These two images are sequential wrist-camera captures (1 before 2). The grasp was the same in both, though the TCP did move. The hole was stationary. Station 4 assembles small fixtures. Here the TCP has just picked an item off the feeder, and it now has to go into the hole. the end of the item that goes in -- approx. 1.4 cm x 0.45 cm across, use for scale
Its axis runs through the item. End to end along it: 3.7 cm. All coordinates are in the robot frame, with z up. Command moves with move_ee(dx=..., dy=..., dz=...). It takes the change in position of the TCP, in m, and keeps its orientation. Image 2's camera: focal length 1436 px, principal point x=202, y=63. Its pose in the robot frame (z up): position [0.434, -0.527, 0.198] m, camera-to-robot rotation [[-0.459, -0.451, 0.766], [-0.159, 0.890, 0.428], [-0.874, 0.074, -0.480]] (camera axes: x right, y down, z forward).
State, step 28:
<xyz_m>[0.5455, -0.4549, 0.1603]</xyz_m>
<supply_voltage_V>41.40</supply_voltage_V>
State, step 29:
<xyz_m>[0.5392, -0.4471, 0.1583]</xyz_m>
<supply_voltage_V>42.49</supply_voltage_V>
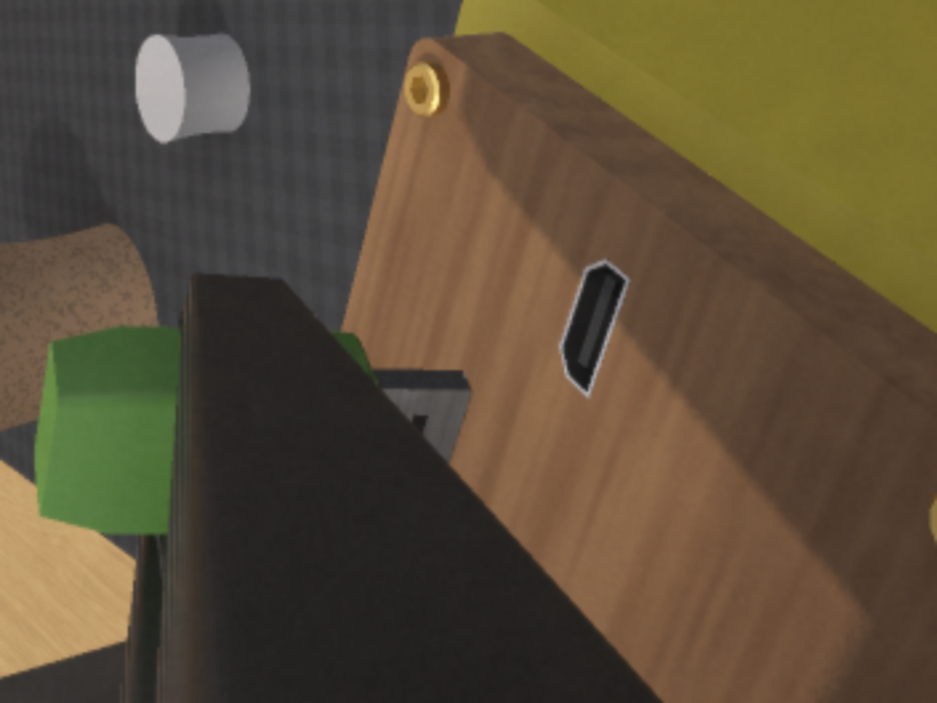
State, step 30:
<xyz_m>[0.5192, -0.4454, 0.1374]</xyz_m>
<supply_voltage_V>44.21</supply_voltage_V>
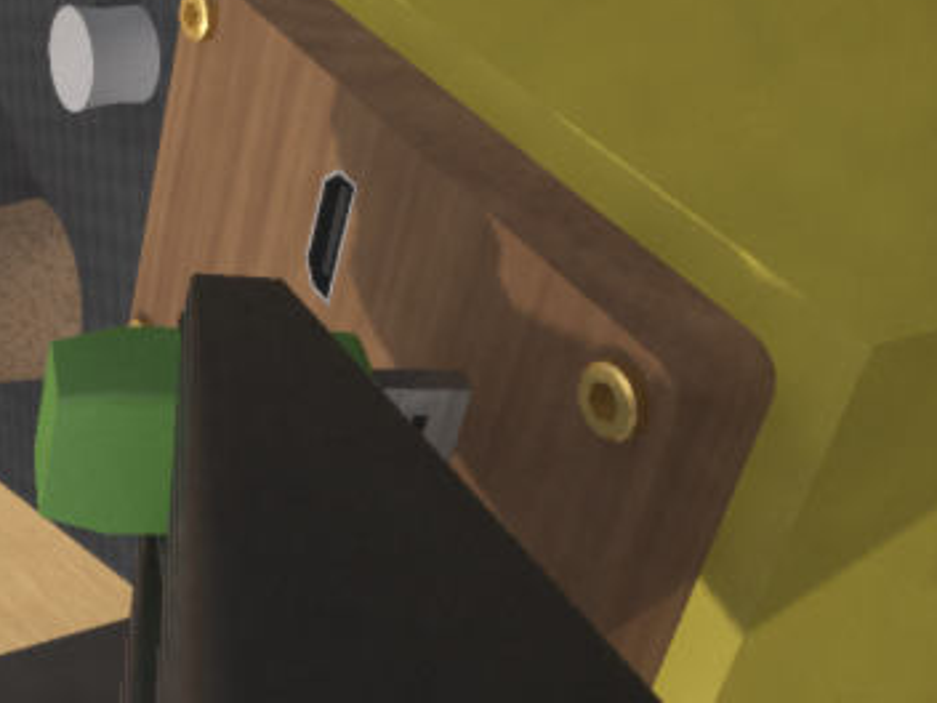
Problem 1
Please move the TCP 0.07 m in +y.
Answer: move_ee(dx=0.0000, dy=0.0700, dz=0.0000)
